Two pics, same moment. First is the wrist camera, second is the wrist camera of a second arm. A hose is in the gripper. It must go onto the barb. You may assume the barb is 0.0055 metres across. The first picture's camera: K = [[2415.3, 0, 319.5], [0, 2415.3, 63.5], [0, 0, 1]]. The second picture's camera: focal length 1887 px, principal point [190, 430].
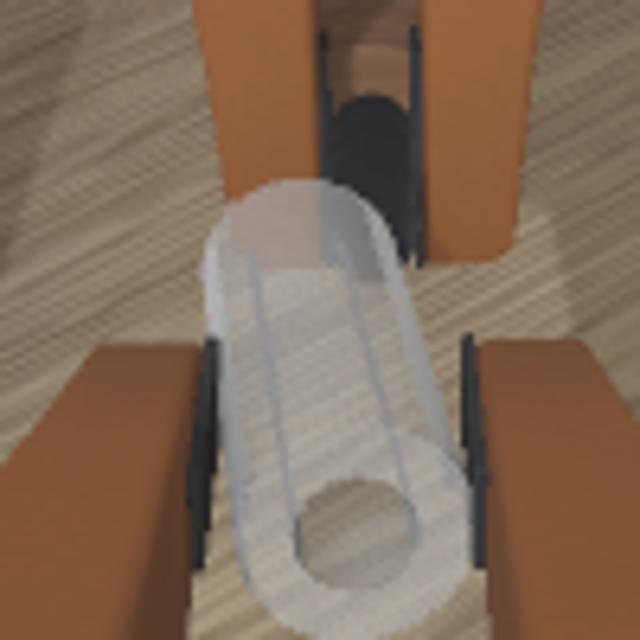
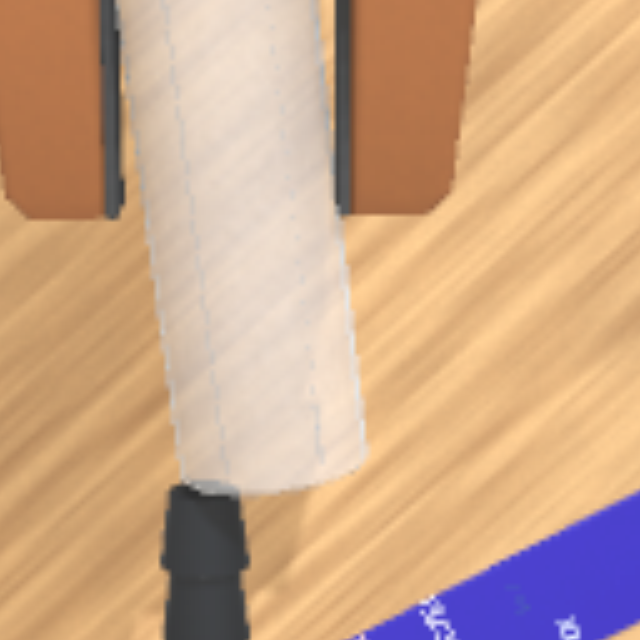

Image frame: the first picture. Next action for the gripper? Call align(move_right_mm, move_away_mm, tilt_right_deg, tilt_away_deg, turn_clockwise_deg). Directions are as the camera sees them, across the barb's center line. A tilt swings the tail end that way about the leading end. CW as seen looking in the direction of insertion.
align(4.2, -0.5, -6, 0, 0)
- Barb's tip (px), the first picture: [372, 252]
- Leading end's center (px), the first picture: [299, 267]
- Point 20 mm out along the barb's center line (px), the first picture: [374, 414]
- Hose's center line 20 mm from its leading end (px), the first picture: [334, 431]
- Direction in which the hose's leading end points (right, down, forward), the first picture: [-0.09, -0.33, 0.94]
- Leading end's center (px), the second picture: [274, 468]
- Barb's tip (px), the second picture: [203, 490]
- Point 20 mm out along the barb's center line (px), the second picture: [197, 155]
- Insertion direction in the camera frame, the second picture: [0.02, 0.96, 0.27]
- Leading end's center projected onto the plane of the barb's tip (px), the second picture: [274, 488]
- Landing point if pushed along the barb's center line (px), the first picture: [299, 258]
